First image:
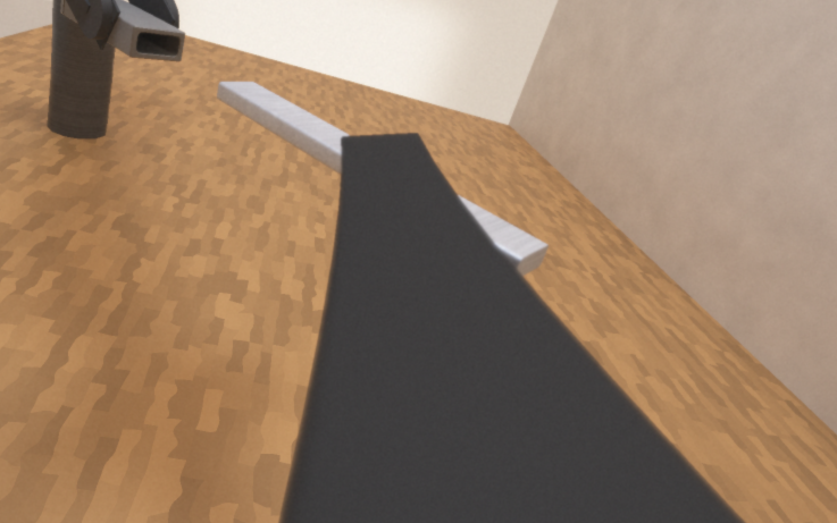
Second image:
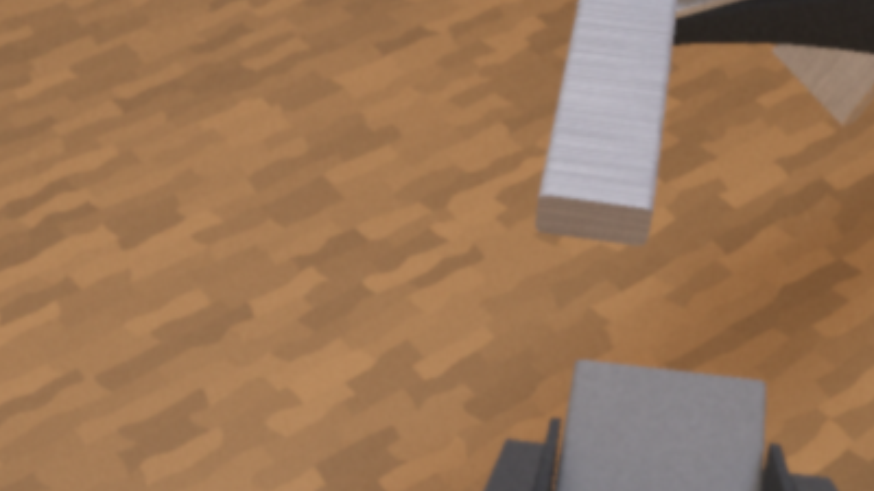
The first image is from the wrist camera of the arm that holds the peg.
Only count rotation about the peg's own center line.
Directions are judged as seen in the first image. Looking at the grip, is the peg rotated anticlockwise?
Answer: No
